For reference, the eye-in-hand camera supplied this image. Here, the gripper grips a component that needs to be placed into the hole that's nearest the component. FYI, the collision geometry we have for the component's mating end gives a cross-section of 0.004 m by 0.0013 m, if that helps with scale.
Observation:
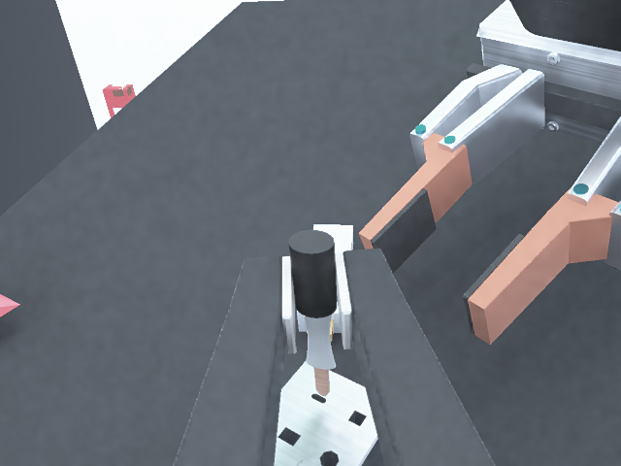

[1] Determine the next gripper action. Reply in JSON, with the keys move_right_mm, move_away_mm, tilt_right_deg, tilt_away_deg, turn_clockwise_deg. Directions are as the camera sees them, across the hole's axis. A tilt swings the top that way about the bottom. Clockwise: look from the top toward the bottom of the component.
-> {"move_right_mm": -1.3, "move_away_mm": 2.5, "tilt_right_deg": 0, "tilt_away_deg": 0, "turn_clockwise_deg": 17}
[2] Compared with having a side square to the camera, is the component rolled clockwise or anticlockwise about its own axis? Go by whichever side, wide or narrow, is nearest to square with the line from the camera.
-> Clockwise
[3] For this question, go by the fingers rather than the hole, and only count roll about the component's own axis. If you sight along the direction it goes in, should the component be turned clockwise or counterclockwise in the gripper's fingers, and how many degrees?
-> Counterclockwise, 20.0 degrees
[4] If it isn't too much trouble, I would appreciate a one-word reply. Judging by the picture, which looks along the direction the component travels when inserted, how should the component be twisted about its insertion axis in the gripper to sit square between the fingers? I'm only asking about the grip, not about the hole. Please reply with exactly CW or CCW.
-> CCW
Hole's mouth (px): (318, 398)
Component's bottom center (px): (323, 395)
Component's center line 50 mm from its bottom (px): (311, 246)
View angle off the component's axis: 37.9°
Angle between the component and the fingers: 90.0°
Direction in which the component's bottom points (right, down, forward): [0.06, 0.81, 0.59]
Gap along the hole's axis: 4.4 mm
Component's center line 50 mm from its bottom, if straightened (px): (311, 246)
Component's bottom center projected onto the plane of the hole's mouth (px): (324, 405)
